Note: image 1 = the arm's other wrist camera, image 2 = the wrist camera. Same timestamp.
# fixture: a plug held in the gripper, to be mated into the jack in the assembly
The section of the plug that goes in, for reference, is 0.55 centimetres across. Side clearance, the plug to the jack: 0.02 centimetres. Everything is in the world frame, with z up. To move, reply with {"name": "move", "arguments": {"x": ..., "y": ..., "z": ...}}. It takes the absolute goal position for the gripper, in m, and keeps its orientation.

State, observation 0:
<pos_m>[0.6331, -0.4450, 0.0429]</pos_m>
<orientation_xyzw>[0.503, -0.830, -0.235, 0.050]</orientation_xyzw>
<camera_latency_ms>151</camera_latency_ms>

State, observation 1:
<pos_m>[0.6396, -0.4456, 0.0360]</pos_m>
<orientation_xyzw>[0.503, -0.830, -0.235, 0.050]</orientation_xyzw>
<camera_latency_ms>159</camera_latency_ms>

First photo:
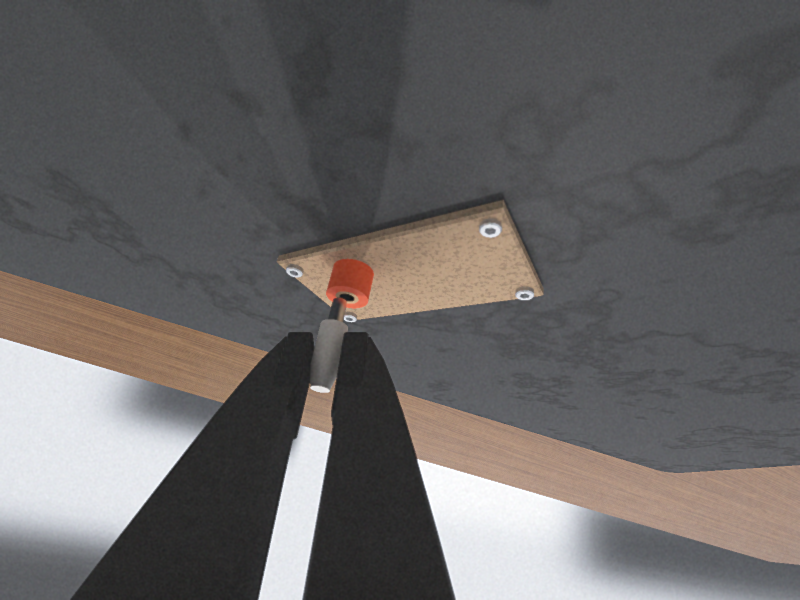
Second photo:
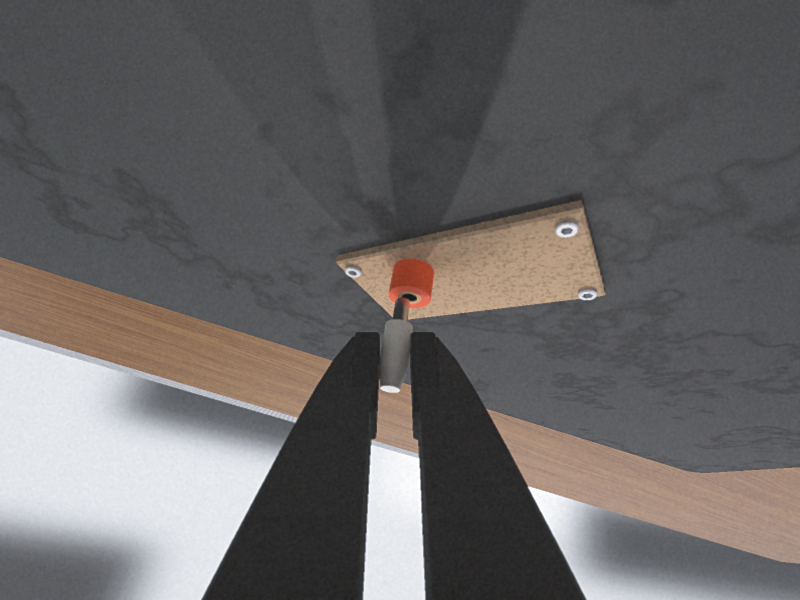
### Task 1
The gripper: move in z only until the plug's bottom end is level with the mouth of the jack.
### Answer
{"name": "move", "arguments": {"x": 0.6396, "y": -0.4456, "z": 0.0348}}
